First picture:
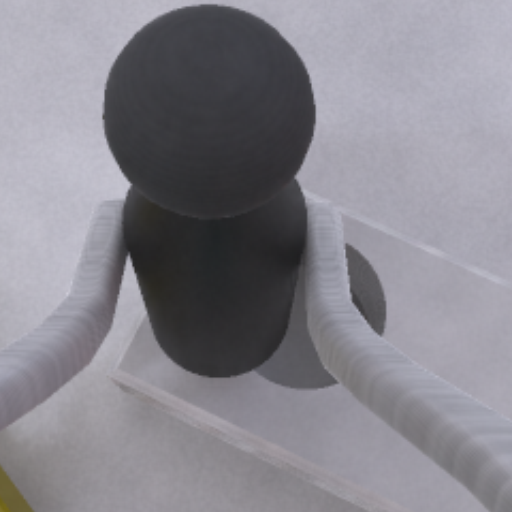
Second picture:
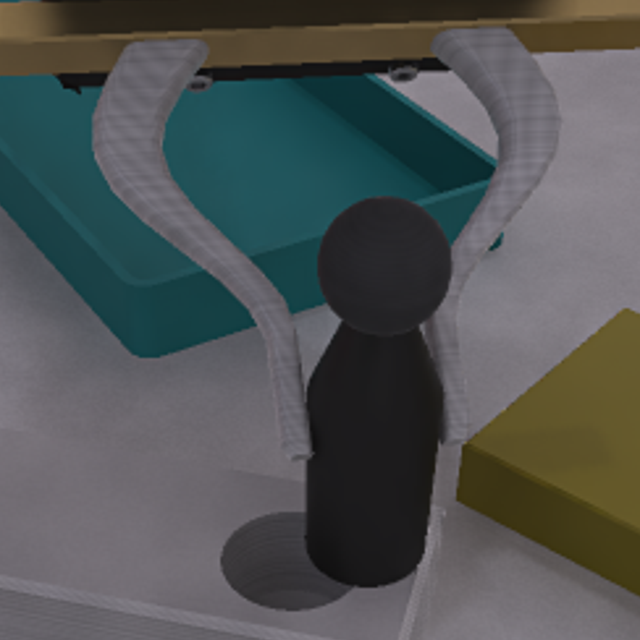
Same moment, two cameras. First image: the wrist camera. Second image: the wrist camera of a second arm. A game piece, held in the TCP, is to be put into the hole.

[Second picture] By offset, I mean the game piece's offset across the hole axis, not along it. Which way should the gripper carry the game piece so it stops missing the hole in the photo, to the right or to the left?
It should carry it to the left.
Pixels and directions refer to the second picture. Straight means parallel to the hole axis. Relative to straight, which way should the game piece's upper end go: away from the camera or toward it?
Its upper end should go away from the camera.
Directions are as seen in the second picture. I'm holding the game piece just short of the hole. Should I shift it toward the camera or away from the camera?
I should shift it toward the camera.
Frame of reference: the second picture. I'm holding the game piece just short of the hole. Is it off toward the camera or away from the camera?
It's off away from the camera.
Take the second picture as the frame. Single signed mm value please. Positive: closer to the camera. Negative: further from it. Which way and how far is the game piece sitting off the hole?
-3.2
